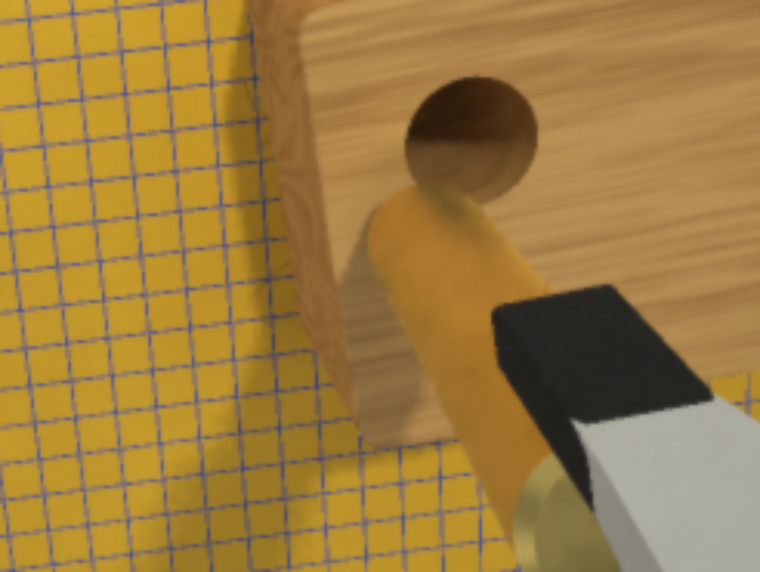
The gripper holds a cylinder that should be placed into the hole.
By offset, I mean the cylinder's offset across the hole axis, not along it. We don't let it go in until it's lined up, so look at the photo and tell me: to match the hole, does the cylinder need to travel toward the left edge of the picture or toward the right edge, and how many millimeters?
Toward the right edge, 8.4 mm
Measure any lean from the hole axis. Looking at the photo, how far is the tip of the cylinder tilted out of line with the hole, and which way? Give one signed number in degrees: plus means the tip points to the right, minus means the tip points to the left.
8°
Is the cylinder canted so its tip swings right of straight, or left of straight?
Right
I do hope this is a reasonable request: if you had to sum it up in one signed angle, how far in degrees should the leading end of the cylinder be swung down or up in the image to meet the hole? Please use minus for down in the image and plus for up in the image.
+5°
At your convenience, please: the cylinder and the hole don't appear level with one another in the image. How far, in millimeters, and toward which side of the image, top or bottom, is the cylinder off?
Toward the bottom, 16.3 mm
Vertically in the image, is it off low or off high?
Low
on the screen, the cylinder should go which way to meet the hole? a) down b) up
b
